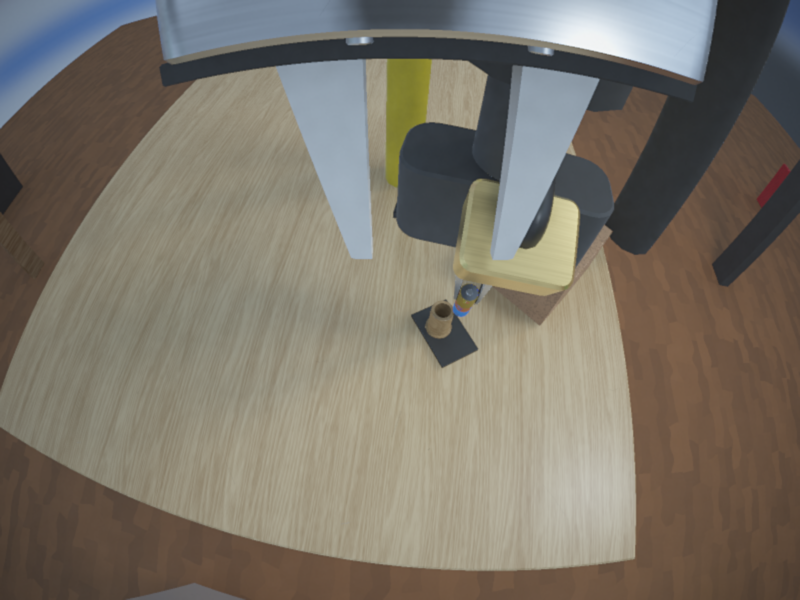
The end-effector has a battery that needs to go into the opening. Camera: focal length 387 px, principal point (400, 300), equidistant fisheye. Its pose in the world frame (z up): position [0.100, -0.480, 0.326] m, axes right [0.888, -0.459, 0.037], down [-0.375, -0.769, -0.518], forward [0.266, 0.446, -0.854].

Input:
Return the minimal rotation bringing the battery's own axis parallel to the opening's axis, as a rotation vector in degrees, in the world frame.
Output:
[-12, 10, 0]
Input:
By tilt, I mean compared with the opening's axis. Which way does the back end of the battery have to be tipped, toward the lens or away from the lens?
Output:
Away from the lens
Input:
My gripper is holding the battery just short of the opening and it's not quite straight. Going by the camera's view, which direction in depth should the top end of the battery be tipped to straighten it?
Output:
Away from the camera
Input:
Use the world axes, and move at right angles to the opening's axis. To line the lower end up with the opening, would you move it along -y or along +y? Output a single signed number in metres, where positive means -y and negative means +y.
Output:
-0.0082
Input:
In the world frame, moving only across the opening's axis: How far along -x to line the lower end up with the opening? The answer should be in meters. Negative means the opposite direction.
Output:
0.0126
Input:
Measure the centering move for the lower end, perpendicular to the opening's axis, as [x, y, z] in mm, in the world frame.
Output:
[-12.6, 8.2, 0.0]
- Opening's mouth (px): (442, 310)
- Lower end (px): (460, 308)
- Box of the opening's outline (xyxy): [434, 303, 451, 317]
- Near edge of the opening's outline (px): (440, 317)
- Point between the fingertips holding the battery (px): (465, 300)
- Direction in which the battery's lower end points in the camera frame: [0.02, 0.27, 0.96]
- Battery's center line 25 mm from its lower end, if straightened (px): (466, 293)
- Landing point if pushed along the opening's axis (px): (459, 312)
